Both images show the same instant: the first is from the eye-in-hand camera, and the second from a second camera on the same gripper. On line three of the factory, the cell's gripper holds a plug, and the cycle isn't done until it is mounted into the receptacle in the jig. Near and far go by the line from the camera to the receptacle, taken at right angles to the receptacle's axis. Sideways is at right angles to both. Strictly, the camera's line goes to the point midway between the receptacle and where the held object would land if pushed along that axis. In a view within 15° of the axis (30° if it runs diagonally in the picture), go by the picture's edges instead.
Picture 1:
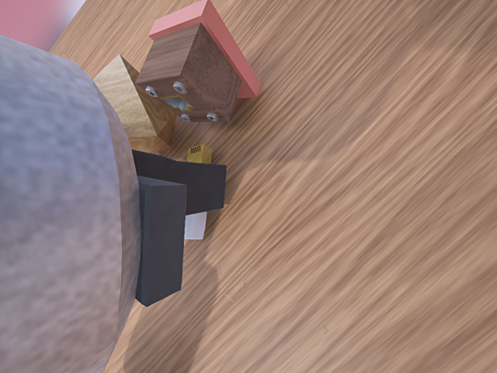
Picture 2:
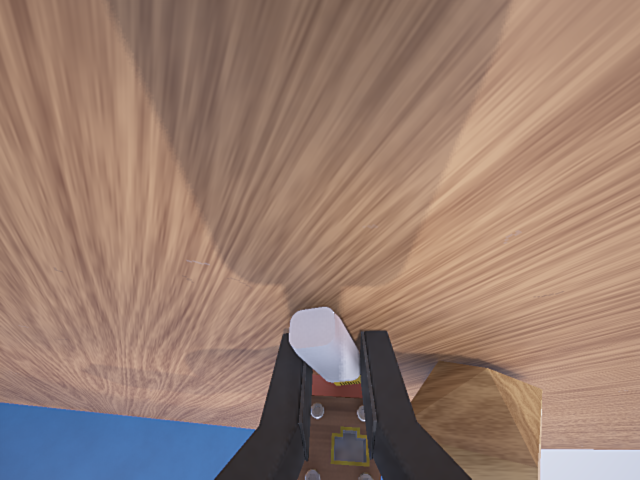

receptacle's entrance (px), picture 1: [176, 102]
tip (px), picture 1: [200, 148]
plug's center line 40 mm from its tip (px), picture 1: [190, 221]
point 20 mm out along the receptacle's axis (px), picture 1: [161, 140]
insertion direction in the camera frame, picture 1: [0.27, -0.94, 0.19]
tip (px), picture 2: [350, 375]
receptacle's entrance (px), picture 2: [350, 449]
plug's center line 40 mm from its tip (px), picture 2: [320, 338]
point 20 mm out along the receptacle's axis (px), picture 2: [352, 447]
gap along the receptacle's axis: 13.0 mm
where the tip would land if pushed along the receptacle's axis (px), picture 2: [349, 382]
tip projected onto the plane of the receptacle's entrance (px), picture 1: [207, 127]
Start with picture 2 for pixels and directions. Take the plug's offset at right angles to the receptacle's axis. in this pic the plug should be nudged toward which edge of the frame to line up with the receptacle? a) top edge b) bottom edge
b
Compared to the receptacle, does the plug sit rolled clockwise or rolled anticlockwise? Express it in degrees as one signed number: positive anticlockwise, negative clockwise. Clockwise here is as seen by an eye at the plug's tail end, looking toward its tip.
4
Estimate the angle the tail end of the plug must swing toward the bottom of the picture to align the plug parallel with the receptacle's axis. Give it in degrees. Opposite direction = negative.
1
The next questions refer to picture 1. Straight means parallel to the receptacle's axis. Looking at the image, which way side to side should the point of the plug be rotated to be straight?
Right
